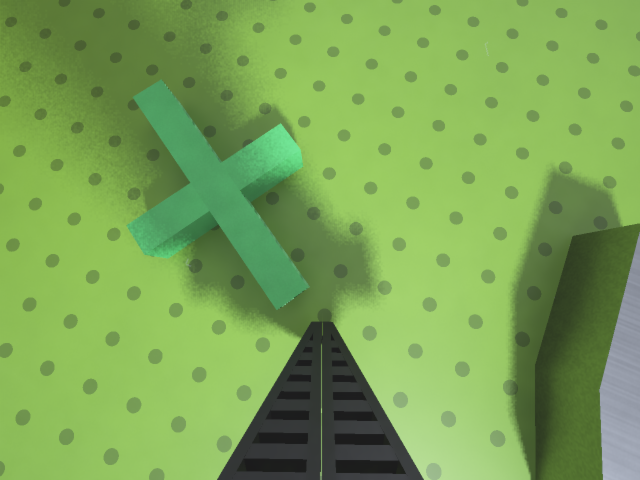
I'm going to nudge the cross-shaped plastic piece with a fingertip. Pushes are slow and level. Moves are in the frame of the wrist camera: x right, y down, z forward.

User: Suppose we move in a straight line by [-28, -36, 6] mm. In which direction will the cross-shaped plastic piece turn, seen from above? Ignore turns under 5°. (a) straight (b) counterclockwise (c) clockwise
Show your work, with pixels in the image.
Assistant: The push goes from [322, 336] to [262, 254].
In the image, it goes mostly up.
The center of mass is at [222, 193].
The push's line passes through the center of mass.
Pushing up, through the center of mass, slides it with almost no turn.
Answer: a
